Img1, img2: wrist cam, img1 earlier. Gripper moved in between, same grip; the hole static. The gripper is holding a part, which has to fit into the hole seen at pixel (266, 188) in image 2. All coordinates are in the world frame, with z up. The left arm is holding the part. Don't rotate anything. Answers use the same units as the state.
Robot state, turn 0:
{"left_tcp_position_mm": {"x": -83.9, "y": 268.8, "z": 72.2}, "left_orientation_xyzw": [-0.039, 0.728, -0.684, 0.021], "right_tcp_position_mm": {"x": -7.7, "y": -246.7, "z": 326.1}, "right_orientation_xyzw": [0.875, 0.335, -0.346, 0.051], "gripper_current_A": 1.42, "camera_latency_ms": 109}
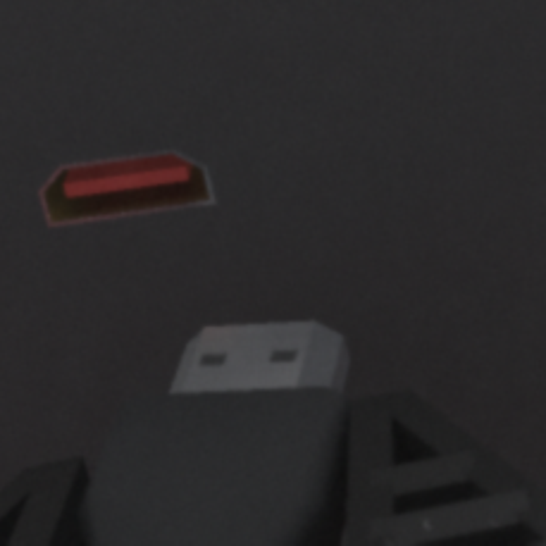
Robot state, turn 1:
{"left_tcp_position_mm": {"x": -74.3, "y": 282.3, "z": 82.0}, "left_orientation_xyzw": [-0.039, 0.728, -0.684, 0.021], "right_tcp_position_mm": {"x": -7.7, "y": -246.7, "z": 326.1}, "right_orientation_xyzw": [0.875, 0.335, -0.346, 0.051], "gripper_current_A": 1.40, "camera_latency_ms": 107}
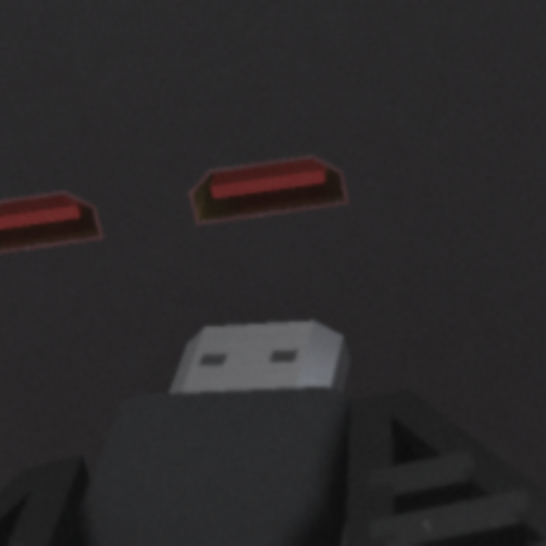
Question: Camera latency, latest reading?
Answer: 107 ms

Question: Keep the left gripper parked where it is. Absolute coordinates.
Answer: {"x": -74.3, "y": 282.3, "z": 82.0}
